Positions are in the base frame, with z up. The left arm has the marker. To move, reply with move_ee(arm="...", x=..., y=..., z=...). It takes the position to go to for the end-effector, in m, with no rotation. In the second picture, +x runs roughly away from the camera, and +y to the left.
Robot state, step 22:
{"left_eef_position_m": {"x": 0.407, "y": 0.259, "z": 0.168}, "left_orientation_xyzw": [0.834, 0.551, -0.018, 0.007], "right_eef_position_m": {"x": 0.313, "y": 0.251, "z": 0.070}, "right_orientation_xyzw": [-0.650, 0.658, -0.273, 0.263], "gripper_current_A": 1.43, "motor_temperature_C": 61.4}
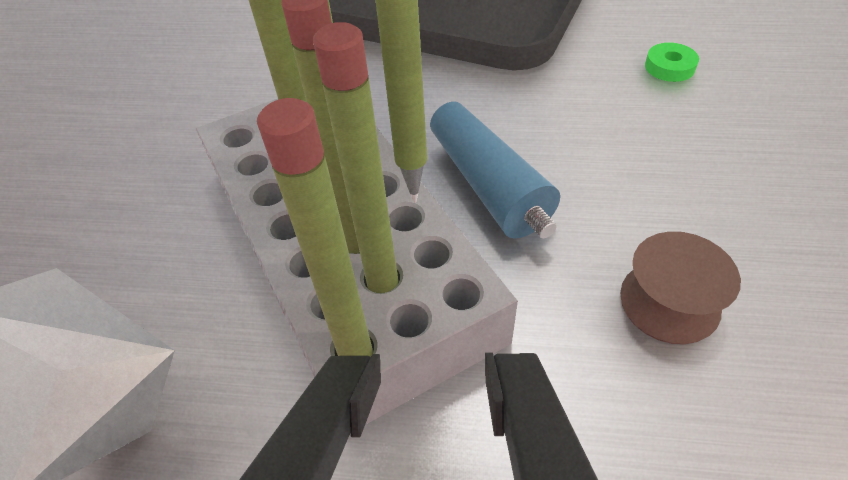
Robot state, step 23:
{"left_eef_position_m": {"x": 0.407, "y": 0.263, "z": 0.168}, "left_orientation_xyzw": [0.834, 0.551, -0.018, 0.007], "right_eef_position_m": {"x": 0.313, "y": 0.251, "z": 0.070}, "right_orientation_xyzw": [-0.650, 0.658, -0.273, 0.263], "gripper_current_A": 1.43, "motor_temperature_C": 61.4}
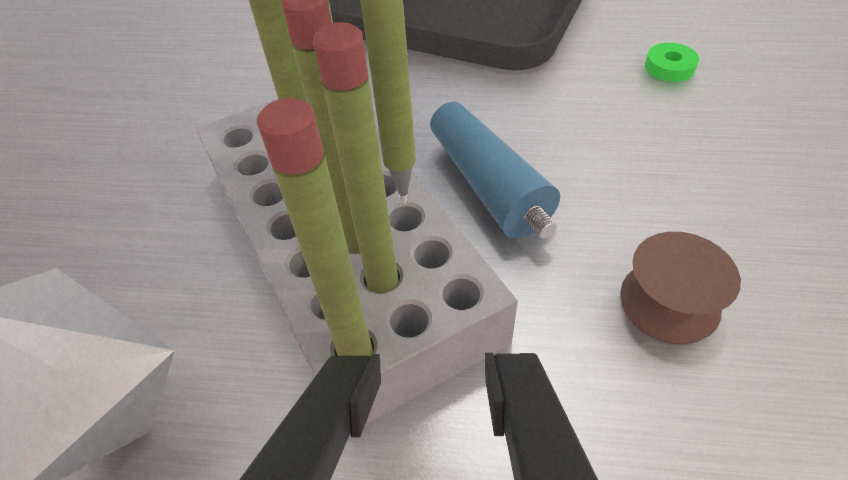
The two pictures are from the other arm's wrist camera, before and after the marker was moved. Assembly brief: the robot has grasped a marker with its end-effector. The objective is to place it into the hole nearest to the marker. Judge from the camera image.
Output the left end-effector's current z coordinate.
0.168

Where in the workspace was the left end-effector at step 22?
{"x": 0.407, "y": 0.259, "z": 0.168}

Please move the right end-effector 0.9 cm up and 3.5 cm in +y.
move_ee(arm="right", x=0.313, y=0.286, z=0.079)
